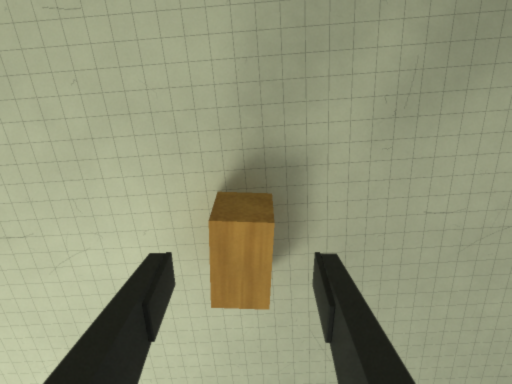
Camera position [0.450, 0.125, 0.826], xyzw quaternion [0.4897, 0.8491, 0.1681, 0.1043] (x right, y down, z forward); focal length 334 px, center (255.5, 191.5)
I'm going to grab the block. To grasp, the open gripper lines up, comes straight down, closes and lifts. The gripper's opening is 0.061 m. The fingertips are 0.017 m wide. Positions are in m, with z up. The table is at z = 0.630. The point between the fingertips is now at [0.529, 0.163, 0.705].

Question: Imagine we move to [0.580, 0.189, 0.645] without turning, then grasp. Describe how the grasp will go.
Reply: It's held firmly, and lifts cleanly.
